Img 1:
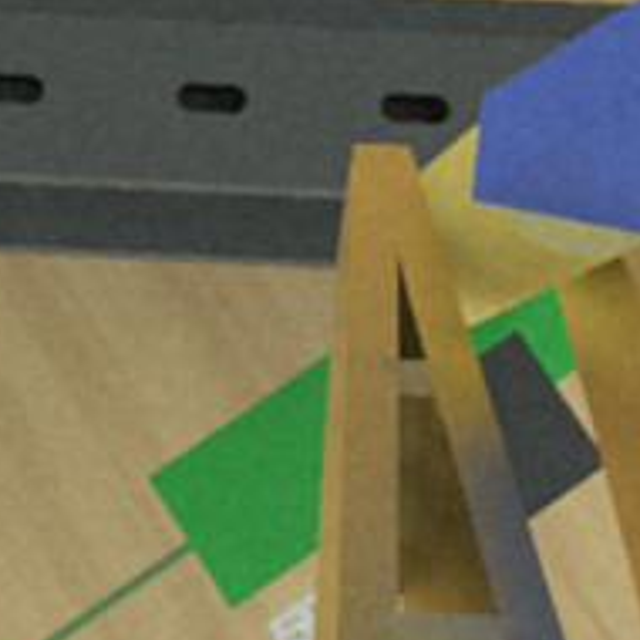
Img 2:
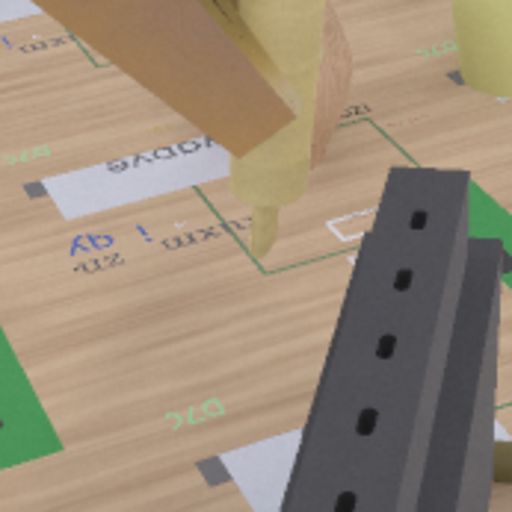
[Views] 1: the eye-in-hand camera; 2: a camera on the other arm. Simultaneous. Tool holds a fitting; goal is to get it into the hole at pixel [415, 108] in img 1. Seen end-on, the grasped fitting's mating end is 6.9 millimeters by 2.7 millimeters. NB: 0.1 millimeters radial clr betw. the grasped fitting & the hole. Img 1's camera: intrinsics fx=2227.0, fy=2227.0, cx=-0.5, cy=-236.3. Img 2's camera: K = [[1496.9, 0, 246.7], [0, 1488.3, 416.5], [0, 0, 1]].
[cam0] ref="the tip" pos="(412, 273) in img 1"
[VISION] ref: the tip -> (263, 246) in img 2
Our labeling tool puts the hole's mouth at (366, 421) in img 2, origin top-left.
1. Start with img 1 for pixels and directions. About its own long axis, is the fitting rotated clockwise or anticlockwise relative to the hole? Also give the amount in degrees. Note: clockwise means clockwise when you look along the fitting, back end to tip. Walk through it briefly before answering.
Across its tip, its midline runs from (410, 289) to (414, 258)
Matched to the hole, that would run from (412, 289) to (411, 258)
So it's rolled about 8° clockwise
Final answer: clockwise, 8 degrees
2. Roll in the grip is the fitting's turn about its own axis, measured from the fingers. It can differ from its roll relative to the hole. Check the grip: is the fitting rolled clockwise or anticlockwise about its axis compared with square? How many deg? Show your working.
Across its tip, its midline runs from (410, 289) to (414, 258)
Square in the fingers, that would run from (412, 289) to (411, 258)
So it's rolled about 8° clockwise
Final answer: clockwise, 8 degrees
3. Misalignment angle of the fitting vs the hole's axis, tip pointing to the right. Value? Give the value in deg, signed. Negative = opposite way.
-1
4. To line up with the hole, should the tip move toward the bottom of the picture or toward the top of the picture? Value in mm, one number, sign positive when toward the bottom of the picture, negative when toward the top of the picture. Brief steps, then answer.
Tip at (412, 273), hole at (415, 108)
Gap along the axis ≈ 28.6 mm
Pushed straight in, it lands at (355, 274)
Its miss has a component of 165.9 px toward the bottom of the picture
Scale that way ≈ 10.15 px/mm
Offset = 165.9 / 10.15 = 16.3 mm
Final answer: -16.3
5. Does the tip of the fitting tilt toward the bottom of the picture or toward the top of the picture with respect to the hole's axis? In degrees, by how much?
down, 7 degrees
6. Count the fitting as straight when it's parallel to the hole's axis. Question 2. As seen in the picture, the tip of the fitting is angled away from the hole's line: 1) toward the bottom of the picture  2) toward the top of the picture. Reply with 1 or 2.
1
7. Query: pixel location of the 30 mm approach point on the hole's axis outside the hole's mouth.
(482, 83)
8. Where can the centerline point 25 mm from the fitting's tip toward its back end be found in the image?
(480, 229)
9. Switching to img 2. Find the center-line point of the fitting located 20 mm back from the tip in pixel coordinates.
(271, 134)
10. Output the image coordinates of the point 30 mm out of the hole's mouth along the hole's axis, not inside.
(363, 267)
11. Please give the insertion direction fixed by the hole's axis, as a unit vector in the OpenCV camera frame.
[0.07, 0.77, 0.63]
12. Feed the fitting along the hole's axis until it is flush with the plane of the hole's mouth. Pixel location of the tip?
(273, 390)
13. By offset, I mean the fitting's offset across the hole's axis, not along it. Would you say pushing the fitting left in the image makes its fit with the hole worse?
Yes
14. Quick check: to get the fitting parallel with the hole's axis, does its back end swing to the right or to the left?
left
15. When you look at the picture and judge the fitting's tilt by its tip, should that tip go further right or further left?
The tip should go further right.
